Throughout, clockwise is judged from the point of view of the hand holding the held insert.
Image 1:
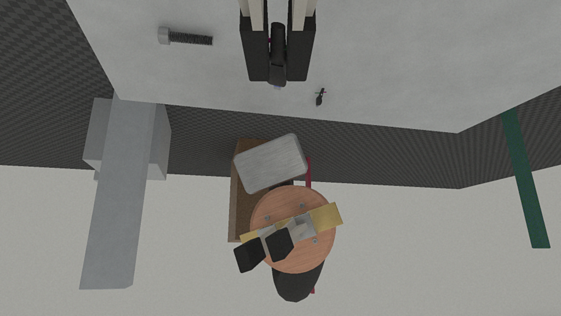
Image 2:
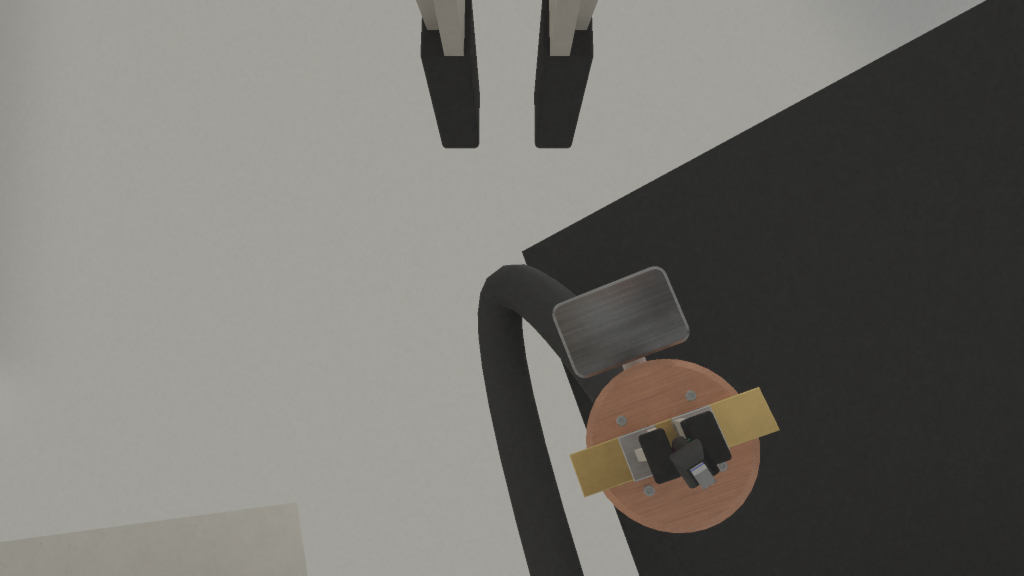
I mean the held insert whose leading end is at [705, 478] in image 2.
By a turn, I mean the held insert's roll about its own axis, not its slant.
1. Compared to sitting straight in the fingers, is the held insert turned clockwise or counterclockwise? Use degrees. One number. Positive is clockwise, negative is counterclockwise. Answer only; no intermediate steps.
12
